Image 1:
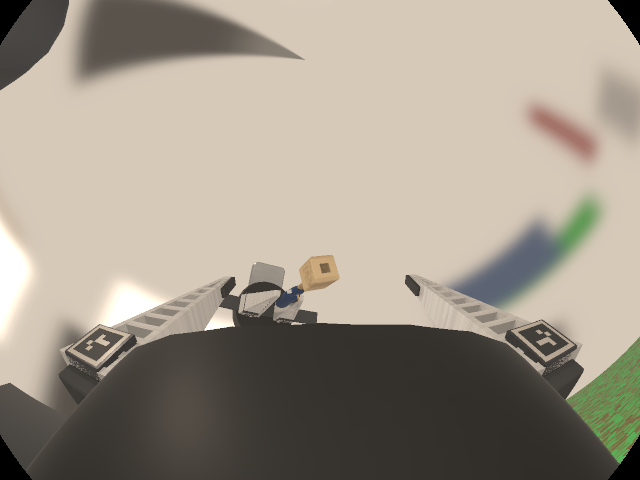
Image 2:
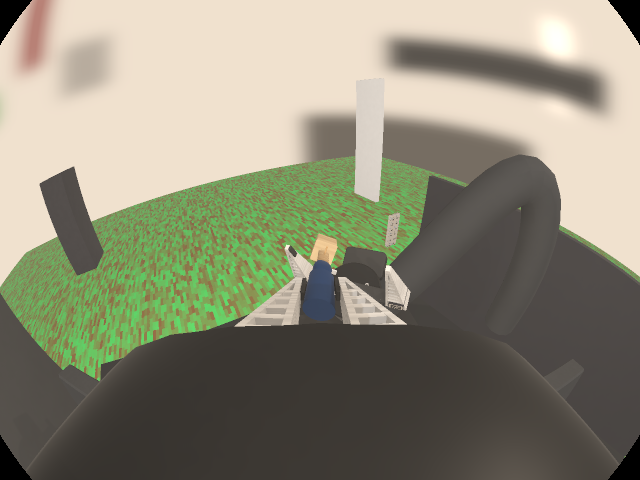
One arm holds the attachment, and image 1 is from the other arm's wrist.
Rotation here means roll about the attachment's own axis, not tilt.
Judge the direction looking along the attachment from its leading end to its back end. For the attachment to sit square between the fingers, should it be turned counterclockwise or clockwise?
clockwise
